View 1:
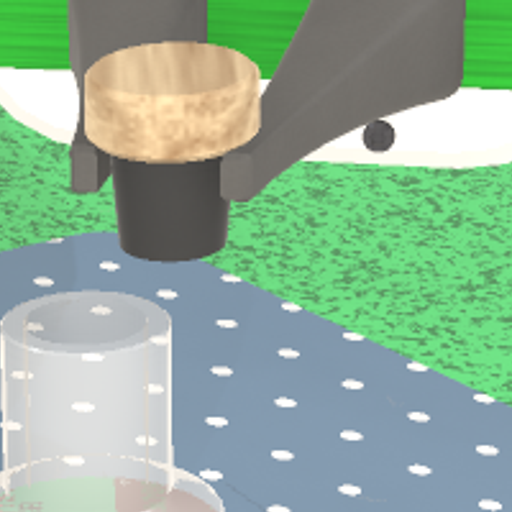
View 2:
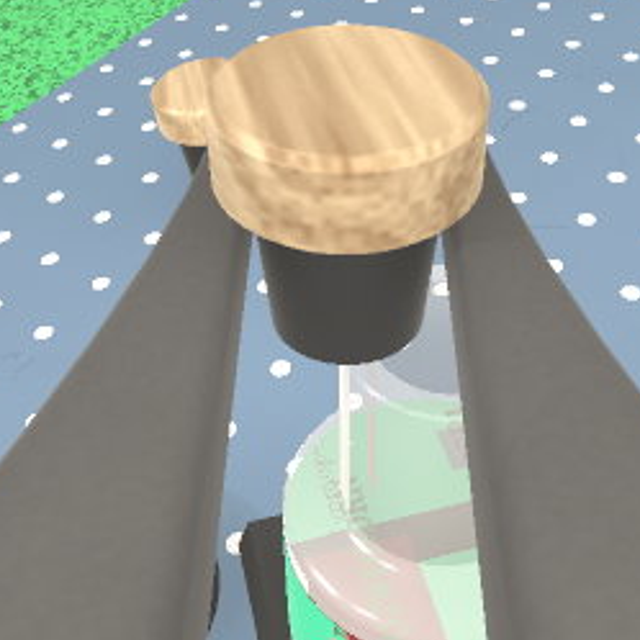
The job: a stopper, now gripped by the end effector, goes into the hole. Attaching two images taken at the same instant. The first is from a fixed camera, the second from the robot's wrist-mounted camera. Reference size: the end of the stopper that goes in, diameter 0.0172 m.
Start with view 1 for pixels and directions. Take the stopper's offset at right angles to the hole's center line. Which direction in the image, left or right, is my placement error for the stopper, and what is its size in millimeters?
Right, 13 mm

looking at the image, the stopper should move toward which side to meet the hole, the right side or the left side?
the left side

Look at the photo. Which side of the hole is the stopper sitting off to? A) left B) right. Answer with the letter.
B

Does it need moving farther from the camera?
No.
